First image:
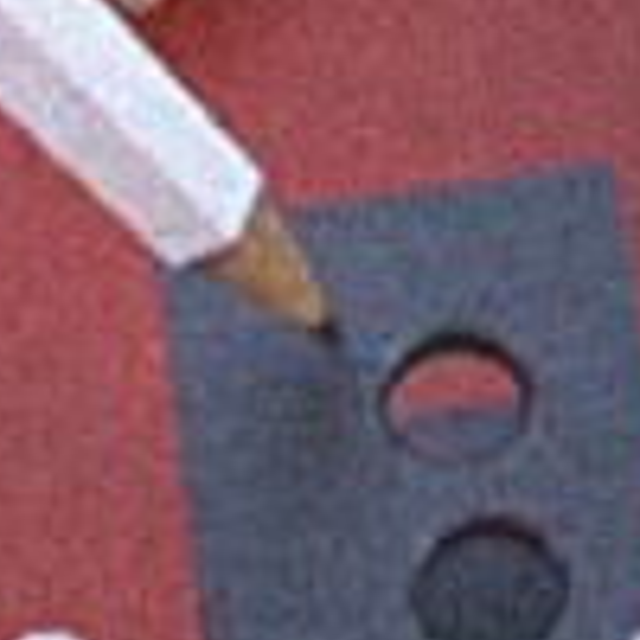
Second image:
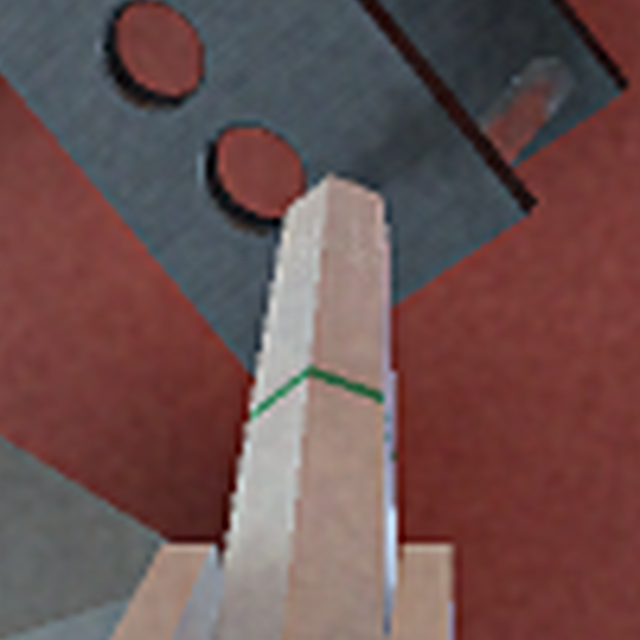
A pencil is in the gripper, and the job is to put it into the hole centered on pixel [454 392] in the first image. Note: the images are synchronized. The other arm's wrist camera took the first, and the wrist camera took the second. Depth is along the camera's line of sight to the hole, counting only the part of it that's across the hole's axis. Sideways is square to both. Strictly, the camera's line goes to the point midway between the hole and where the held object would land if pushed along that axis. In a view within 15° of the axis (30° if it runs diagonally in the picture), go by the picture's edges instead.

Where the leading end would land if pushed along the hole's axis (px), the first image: (341, 345)
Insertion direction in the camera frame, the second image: [0.31, -0.56, 0.77]
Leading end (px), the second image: (341, 182)
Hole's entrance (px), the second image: (252, 180)

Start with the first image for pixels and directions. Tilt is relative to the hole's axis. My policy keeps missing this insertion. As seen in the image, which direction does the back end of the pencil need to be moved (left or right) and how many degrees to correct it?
Right, 22 degrees

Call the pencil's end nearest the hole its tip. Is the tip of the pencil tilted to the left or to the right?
The tip is tilted to the right.

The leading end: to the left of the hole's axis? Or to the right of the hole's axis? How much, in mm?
7.4 mm left

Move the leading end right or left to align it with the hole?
Right
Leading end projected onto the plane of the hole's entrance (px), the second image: (343, 181)

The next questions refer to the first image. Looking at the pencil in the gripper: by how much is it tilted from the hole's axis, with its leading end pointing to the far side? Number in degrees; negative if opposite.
-5

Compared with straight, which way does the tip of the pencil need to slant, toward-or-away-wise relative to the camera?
Away from the camera
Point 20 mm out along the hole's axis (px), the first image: (438, 230)
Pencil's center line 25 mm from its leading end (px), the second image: (336, 247)
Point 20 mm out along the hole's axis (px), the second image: (158, 267)

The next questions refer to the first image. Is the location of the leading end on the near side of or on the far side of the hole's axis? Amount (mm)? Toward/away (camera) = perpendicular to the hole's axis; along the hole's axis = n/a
5.0 mm to the far side

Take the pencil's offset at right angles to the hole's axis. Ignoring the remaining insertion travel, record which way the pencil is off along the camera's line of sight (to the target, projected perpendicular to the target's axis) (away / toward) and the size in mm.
Away, 5.0 mm
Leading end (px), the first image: (340, 344)
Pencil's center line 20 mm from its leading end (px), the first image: (184, 187)
